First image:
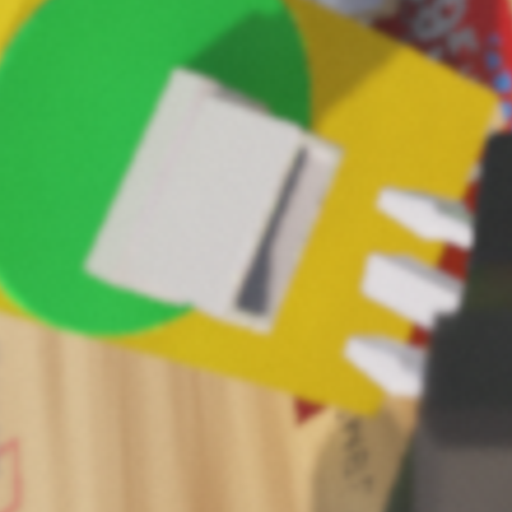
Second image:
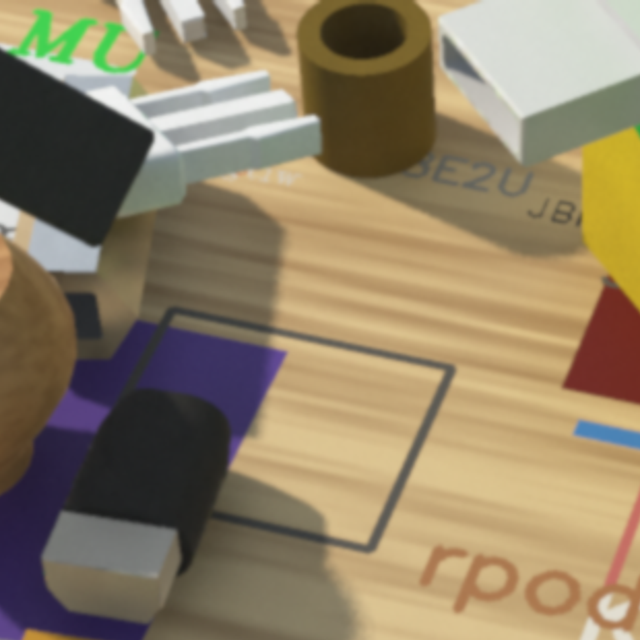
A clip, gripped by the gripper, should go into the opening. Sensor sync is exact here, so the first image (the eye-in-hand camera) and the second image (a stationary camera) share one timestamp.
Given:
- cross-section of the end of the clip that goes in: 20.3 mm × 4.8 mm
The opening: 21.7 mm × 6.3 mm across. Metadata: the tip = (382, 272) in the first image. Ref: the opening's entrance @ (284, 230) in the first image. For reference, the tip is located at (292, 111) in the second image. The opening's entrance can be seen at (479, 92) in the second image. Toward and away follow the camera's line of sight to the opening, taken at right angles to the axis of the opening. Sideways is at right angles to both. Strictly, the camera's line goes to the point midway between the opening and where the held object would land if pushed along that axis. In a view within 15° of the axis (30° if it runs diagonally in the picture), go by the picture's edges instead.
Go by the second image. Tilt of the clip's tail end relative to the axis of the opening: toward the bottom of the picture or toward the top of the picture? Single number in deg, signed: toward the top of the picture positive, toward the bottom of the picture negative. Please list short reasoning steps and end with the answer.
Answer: Tip at (292, 111)
10 mm back along its center line: (222, 127)
If it were straight, that would be at (223, 136)
The difference has a component of 9.2 px toward the top of the picture
At about 7.75 px/mm, that's 9.2 / 7.75 = 1.2 mm
Its tail end leans asin(1.2 / 10) = 7° that way, so its tip points toward the bottom of the picture
So: +7

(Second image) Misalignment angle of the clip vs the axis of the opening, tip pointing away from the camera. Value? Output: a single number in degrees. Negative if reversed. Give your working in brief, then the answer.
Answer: Tip at (292, 111)
10 mm back along its center line: (222, 127)
If it were straight, that would be at (223, 136)
The difference has a component of 1.2 px nearer to the camera
At about 2.07 px/mm, that's 1.2 / 2.07 = 0.6 mm
Its tail end leans asin(0.6 / 10) = 3° that way, so its tip points further from the camera
So: +3

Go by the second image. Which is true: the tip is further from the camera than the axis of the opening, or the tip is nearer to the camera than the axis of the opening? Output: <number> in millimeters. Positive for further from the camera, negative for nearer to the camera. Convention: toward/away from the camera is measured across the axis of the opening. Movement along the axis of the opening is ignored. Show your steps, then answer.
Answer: The second image: tip at (292, 111), opening at (479, 92)
The first image: tip at (382, 272), opening at (284, 230)
Let g be the gap along the axis, d the offset away from the second image's camera, and s the offset downward in the second image
s ≈ -6.1 mm
In the second image it looks 24.0 mm out along the axis: 0.94 g + 0.35 d = 24.0
In the first image it looks 0.0 mm across the axis (down is positive): 0.71 d - 0.7 s = 0.0
Solving: g = 27.8 mm, d = -6.0 mm
So: -6.0

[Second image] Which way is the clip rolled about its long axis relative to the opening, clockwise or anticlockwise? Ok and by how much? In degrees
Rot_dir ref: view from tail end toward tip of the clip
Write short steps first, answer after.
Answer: Across its tip, its midline runs from (291, 94) to (293, 128)
Matched to the opening, that would run from (293, 96) to (291, 126)
So it's rolled about 14° anticlockwise
So: Anticlockwise, 14 degrees

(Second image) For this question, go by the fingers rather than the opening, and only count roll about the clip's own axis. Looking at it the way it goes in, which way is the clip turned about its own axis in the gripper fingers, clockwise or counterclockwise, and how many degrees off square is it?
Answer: 15° clockwise
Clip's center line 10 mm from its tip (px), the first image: (434, 298)
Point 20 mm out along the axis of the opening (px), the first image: (386, 274)
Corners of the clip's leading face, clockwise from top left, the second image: (264, 69), (319, 120), (321, 154), (266, 103)
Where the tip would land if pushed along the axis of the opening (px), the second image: (478, 43)
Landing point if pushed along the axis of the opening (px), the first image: (236, 210)
